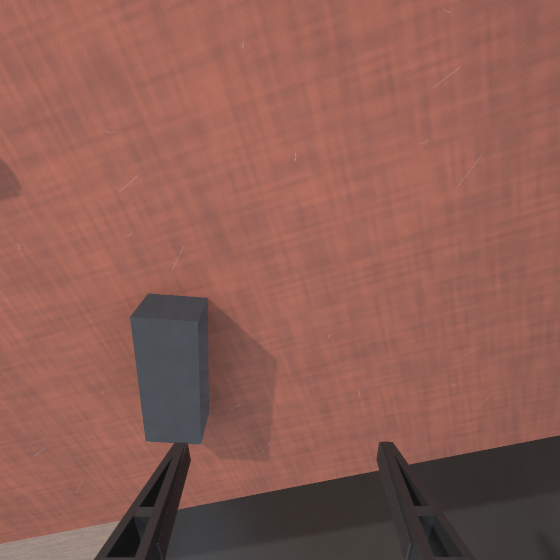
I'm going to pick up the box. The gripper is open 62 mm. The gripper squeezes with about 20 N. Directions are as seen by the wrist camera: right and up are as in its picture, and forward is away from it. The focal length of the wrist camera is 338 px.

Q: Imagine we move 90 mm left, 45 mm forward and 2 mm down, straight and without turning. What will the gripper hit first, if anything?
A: Nothing

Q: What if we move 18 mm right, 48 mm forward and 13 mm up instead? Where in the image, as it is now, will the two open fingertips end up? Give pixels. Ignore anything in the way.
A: (254, 371) and (385, 371)

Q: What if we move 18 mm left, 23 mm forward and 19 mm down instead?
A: (158, 471) and (314, 470)

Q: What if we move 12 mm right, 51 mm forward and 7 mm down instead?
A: (242, 411) and (371, 410)
